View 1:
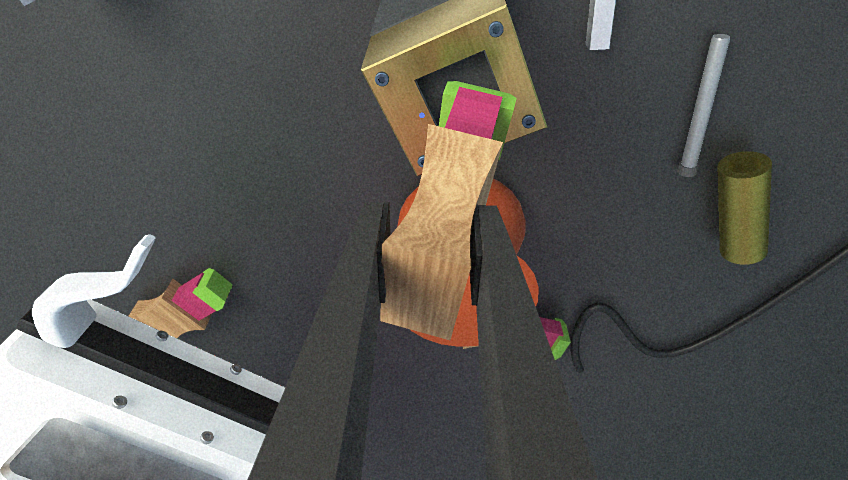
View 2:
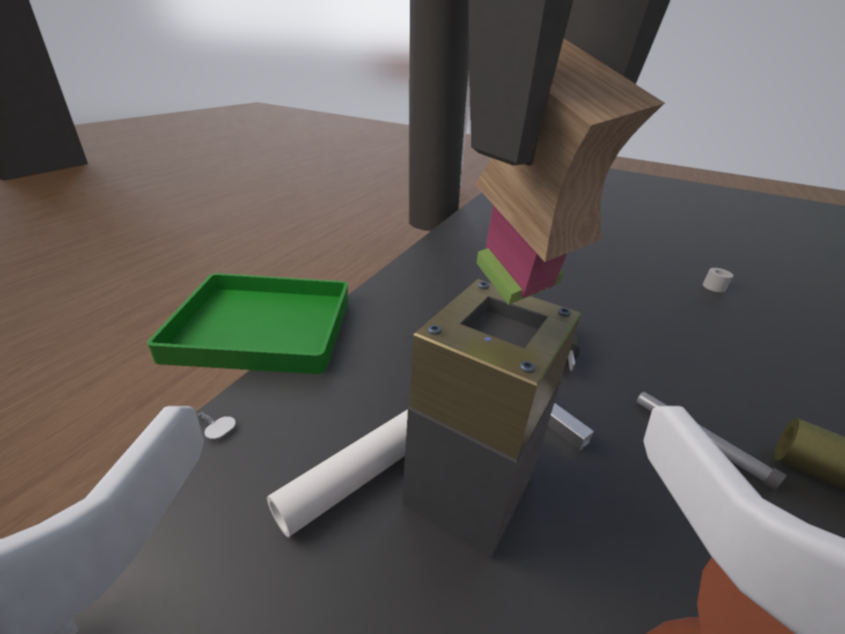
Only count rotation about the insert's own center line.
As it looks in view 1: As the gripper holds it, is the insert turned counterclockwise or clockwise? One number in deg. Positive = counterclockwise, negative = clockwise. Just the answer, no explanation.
-4
